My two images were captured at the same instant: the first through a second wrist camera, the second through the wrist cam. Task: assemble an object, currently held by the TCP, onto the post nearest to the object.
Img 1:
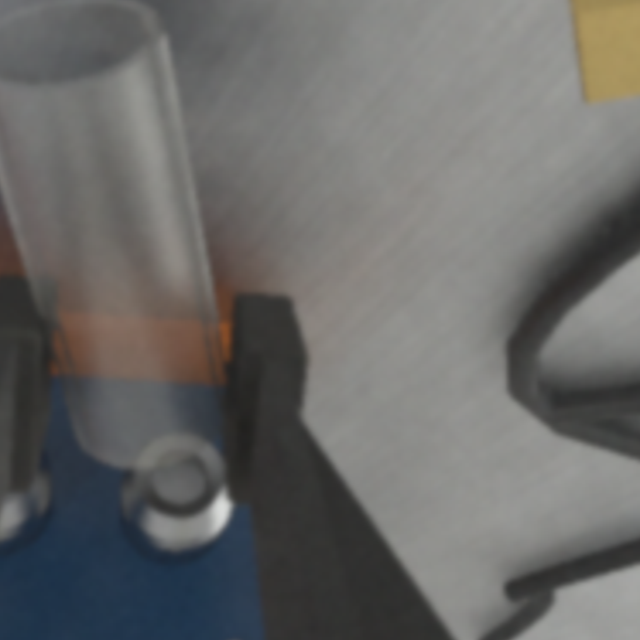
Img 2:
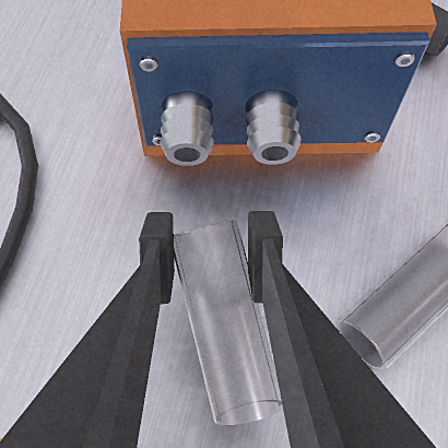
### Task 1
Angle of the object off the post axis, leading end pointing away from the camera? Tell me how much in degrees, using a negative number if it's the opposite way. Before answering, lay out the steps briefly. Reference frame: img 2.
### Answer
If it were straight, the object would be seen about 65° from end-on
It's seen about 87° from end-on
Its tail end leans 87 - 65 = 22° away from the camera, so its leading end points towards the camera
=> -22

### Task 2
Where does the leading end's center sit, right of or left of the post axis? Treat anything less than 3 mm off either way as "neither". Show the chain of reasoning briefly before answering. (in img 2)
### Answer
Leading end at (203, 228), post at (186, 154)
Gap along the axis ≈ 24.5 mm
Pushed straight on, it lands at (202, 153)
Its miss has a component of 15.7 px right
Scale that way ≈ 3.36 px/mm
Offset = 15.7 / 3.36 = 4.7 mm
=> right

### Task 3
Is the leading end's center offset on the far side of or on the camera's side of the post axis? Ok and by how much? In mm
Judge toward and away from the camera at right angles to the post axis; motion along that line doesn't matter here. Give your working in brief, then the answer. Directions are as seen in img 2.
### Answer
Img 2: leading end at (203, 228), post at (186, 154)
Img 1: leading end at (153, 410), post at (180, 475)
Let g be the gap along the axis, d the offset away from img 2's camera, and s the offset to the right in img 2
s ≈ 4.7 mm
In img 2 it looks 20.3 mm out along the axis: 0.85 g + 0.53 d - 0.01 s = 20.3
In img 1 it looks 7.1 mm out along the axis: 0.34 g + 0.94 d - 0.08 s = 7.1
Solving: g = 24.5 mm, d = -0.9 mm
=> camera's side, 0.9 mm
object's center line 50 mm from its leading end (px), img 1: (65, 48)
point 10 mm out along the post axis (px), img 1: (184, 450)
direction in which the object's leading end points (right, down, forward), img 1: [0.10, 0.79, 0.61]
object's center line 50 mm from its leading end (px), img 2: (248, 409)
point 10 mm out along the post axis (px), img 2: (186, 184)
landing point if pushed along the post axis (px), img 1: (146, 478)

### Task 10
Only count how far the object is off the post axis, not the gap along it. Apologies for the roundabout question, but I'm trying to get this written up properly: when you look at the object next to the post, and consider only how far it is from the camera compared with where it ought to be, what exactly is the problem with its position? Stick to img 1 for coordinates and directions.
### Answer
It's too close to the camera
